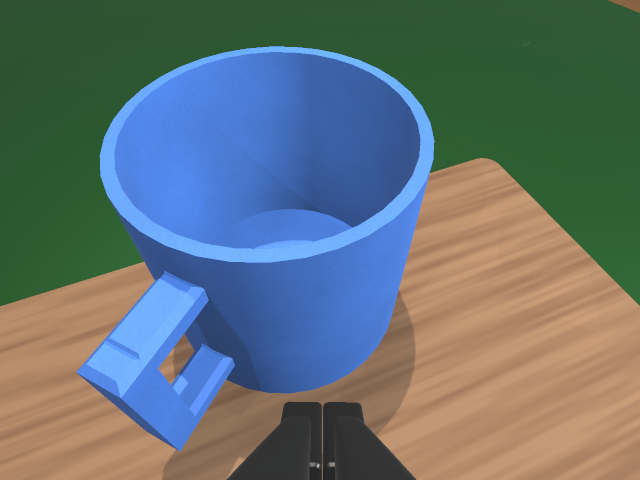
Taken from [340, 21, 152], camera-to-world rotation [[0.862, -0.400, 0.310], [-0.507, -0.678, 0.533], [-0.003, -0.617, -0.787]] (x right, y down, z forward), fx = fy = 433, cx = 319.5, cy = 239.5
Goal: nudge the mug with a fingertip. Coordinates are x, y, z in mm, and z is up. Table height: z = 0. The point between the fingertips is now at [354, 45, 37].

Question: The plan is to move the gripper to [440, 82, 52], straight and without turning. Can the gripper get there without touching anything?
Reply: No.

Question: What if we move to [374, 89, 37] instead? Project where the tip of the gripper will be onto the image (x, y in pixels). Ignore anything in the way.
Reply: [305, 274]

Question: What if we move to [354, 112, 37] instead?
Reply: [220, 251]

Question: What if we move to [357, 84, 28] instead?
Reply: [265, 326]

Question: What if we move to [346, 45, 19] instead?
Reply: [297, 468]

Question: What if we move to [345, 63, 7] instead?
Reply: [267, 424]
